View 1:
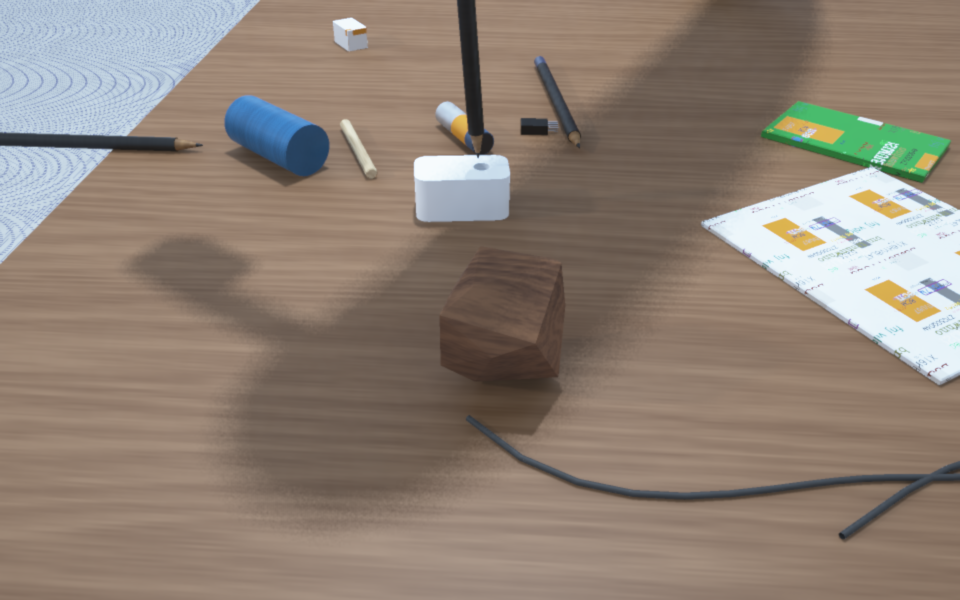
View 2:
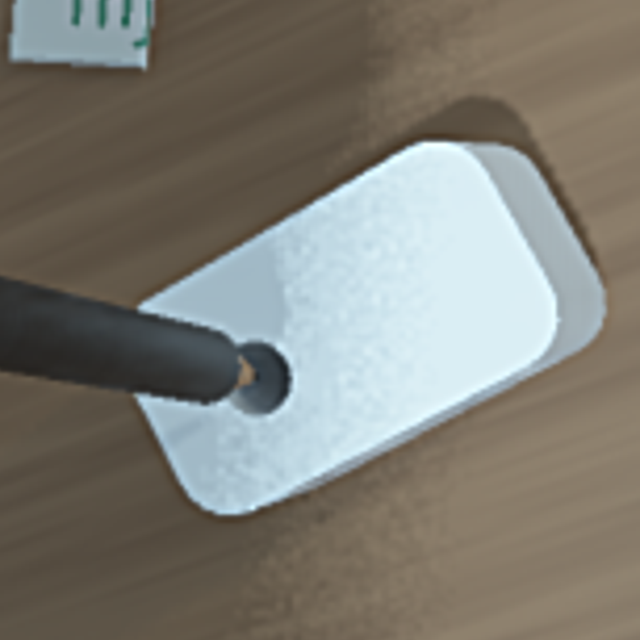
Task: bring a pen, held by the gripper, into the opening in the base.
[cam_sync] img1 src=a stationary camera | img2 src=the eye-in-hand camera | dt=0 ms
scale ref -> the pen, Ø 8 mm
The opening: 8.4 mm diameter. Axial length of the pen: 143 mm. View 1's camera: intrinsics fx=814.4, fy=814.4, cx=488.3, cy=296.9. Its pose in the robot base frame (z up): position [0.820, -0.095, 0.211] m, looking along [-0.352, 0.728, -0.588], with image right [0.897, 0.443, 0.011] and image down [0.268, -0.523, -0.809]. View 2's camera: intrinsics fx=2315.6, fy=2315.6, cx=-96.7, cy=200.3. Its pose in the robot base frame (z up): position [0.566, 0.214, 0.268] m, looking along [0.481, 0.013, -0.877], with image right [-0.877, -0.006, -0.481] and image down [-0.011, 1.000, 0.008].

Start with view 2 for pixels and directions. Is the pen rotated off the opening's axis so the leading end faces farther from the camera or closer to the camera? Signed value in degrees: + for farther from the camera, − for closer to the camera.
2.3

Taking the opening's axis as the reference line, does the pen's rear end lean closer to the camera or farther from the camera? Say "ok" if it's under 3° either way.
ok

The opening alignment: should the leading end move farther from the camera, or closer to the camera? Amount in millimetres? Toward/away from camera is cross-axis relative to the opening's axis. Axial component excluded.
Farther, 1.7 mm

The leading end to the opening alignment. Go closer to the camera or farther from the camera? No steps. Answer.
Farther

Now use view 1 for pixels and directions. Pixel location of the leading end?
(478, 158)

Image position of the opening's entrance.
(481, 166)

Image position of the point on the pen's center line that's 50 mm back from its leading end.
(471, 66)

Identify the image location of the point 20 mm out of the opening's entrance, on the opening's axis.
(481, 129)

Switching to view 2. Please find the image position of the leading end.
(255, 376)

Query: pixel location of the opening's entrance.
(255, 378)

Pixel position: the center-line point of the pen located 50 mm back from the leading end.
(67, 337)

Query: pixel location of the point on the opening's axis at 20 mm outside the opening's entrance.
(188, 392)

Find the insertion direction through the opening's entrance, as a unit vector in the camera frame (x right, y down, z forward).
[0.48, -0.01, 0.88]

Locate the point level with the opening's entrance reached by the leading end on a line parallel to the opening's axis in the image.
(269, 373)

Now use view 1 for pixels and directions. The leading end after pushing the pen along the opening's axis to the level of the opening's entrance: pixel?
(478, 166)

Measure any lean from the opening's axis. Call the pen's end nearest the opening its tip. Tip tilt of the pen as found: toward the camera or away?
As found, the tip is tilted 7.3° away from the camera.
